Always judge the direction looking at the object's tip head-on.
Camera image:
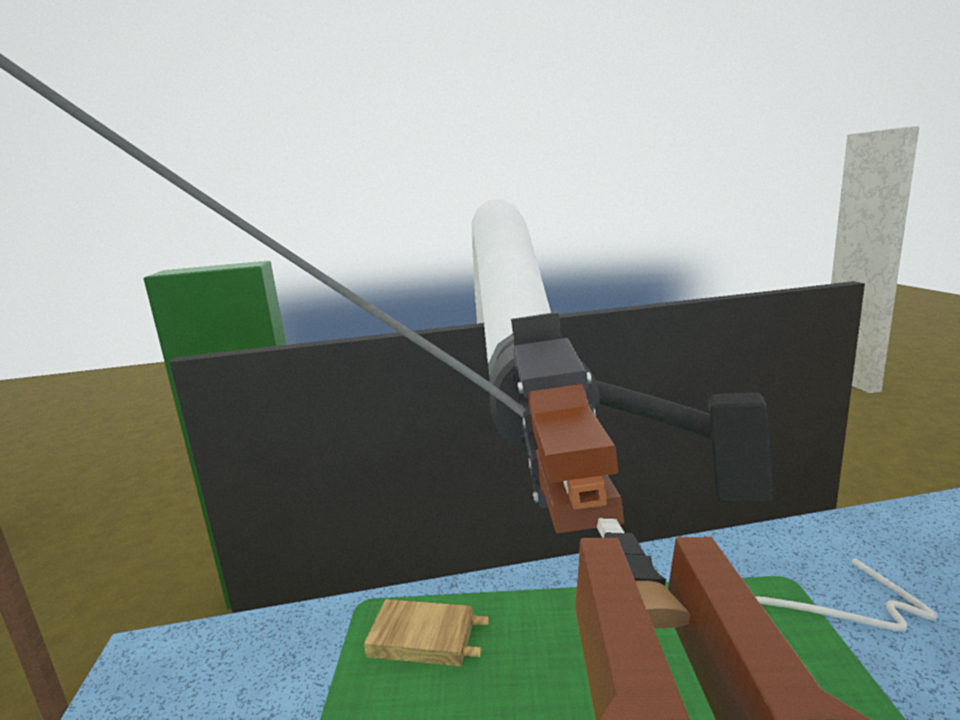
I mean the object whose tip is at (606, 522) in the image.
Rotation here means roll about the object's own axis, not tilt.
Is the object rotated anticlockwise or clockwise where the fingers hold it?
Anticlockwise
